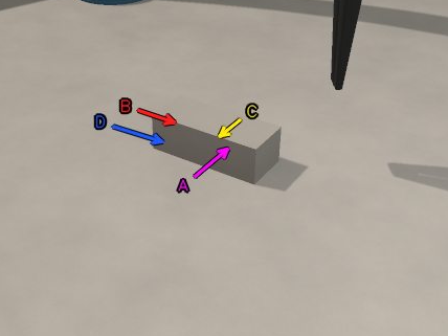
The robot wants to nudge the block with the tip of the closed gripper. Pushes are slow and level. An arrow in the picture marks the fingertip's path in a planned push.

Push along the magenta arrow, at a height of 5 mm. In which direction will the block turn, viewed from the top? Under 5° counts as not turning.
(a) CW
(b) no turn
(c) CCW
c
